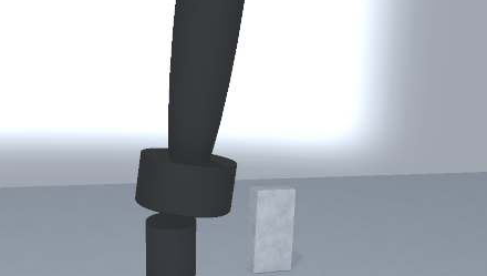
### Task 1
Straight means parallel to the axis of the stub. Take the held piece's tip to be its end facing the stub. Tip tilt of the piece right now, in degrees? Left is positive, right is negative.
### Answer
+7°
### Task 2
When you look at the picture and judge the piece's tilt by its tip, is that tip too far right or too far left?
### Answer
The tip is too far left.
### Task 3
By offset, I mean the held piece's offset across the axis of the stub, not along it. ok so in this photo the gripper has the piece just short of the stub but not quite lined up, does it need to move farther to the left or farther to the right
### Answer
farther to the left
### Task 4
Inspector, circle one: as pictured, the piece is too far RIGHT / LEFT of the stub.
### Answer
Right
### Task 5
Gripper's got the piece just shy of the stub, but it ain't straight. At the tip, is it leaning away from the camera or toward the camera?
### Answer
Toward
